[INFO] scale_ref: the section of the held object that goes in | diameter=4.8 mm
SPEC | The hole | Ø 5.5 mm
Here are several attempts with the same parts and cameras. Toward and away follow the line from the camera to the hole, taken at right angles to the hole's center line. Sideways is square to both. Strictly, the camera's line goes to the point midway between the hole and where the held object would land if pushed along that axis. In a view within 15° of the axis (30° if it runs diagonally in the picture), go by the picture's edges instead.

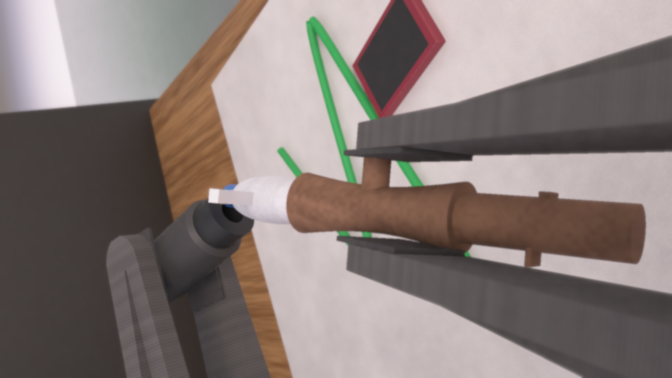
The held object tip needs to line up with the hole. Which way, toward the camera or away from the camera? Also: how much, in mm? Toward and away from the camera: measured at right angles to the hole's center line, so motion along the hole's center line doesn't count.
0.7 mm away
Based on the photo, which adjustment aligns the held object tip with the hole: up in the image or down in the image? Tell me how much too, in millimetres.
2.9 mm down
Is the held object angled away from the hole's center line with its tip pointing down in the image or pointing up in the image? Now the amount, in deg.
31.0° up
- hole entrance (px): (232,211)
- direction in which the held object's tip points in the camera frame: [-0.79, -0.06, 0.61]

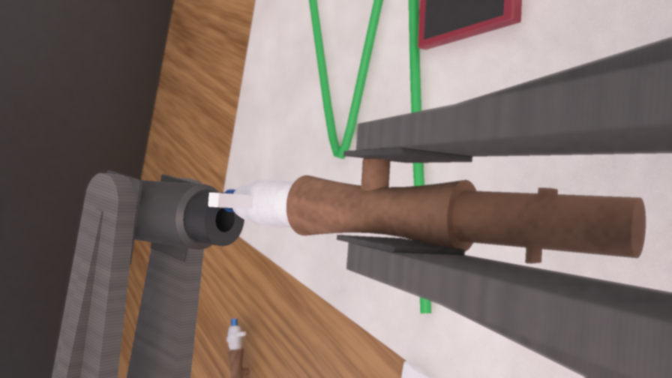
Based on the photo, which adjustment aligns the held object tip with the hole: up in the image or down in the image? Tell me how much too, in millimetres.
4.2 mm down
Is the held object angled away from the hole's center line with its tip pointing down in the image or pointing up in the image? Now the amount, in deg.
0.7° down
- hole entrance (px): (225,219)
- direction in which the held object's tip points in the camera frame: [-0.79, -0.04, 0.61]

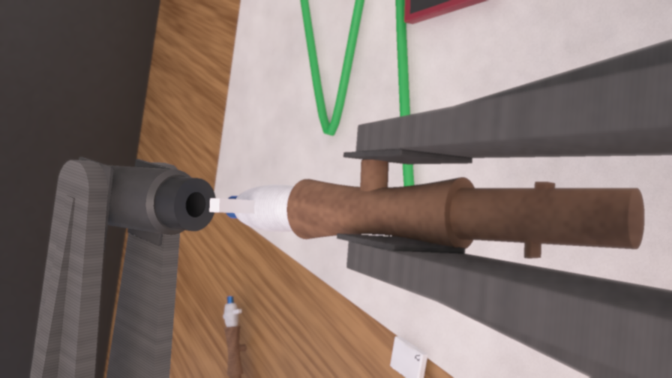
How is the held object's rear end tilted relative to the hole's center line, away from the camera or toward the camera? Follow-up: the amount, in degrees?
1.7° toward
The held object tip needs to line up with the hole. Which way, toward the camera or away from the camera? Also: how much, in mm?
5.1 mm toward
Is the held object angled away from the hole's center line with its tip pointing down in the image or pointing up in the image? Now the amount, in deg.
3.1° down
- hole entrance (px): (195,204)
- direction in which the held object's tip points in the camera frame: [-0.77, 0.00, 0.63]
